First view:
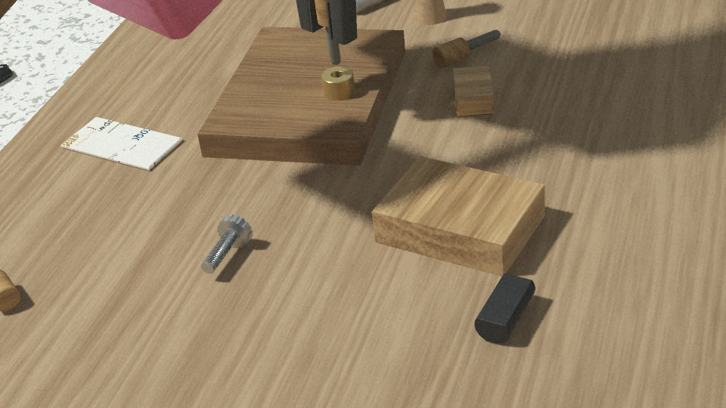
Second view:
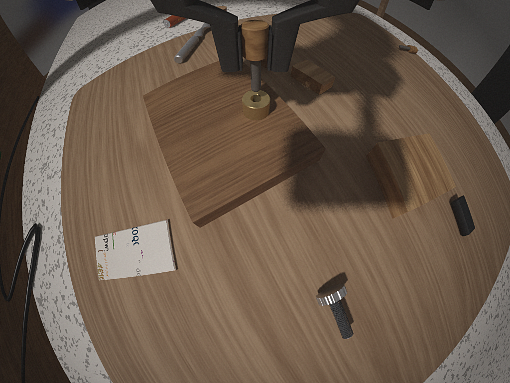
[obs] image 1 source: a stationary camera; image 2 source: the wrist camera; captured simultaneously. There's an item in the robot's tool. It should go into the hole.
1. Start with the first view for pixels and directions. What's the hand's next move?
It's lined up and straight, so slide it straight in.
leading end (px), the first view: (336, 64)
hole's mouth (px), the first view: (337, 74)
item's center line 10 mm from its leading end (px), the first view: (333, 45)
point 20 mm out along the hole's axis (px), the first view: (332, 36)
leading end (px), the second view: (256, 90)
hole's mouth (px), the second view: (256, 98)
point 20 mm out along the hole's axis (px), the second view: (255, 67)
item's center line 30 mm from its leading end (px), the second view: (254, 40)
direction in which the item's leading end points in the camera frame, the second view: [0.02, 0.34, 0.94]
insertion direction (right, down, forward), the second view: [0.01, 0.35, 0.94]
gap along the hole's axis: 5.2 mm
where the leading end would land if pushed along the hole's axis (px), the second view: (256, 98)
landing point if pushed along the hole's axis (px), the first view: (337, 73)
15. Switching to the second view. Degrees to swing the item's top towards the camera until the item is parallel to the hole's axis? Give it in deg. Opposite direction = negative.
-1
